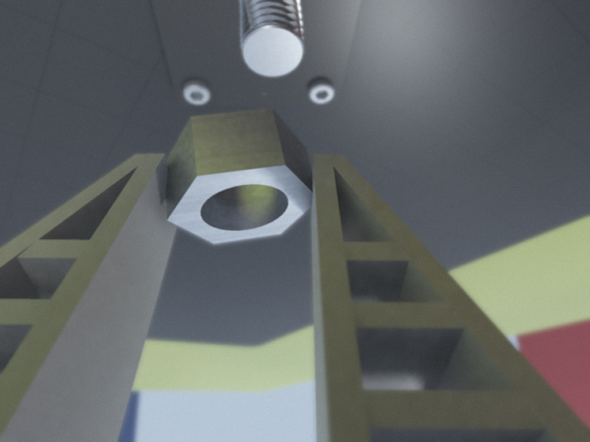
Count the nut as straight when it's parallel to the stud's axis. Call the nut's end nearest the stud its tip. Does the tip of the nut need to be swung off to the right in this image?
Yes.

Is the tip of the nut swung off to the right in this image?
No.

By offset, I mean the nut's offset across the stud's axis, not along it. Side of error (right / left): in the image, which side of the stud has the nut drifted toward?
Left
